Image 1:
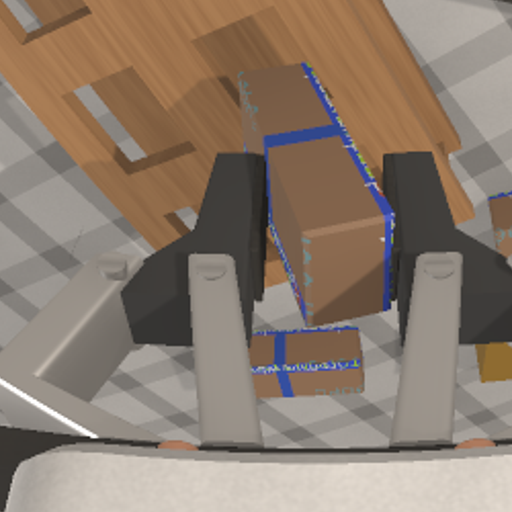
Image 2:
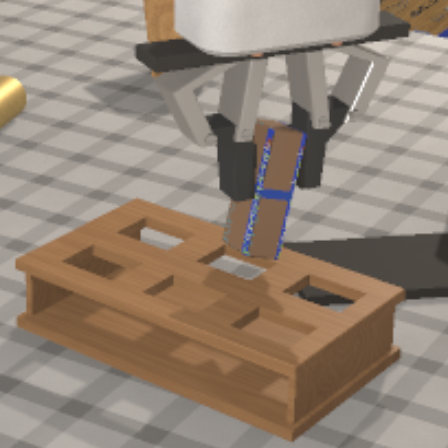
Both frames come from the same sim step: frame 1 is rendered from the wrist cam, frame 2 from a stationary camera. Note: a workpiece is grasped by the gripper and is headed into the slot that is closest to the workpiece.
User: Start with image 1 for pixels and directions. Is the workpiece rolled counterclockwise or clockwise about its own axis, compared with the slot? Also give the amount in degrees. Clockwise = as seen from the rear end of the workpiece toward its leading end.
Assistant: clockwise, 27°
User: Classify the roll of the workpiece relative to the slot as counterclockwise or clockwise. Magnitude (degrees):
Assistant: clockwise, 27°
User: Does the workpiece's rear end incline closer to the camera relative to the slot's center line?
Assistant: yes
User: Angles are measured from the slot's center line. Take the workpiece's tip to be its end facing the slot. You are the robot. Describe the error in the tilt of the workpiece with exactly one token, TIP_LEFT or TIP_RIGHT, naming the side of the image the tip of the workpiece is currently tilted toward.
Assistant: TIP_LEFT
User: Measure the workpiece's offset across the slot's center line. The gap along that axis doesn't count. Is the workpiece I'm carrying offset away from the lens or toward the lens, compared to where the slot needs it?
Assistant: It's offset away from the lens.
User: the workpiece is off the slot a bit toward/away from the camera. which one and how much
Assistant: away, 4.9 mm
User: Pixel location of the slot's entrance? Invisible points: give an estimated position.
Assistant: (263, 70)
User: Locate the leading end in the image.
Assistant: (275, 110)
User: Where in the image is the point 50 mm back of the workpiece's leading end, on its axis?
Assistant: (347, 270)
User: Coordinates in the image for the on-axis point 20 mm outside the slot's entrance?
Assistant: (257, 133)
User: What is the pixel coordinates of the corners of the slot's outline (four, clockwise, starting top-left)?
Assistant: (190, 40), (273, 5), (333, 98), (254, 128)
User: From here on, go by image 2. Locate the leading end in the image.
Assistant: (249, 251)
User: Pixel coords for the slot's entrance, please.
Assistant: (237, 262)
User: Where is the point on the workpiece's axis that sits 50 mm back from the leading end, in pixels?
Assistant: (276, 128)
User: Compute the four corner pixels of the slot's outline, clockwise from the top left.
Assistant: (196, 261), (224, 244), (278, 262), (250, 280)
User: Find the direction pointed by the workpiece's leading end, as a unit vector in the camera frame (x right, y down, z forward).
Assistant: [-0.21, 0.97, 0.10]
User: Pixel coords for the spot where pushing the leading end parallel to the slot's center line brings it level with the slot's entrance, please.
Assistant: (249, 266)
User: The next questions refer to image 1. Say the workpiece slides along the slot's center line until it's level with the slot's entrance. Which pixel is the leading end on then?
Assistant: (276, 90)
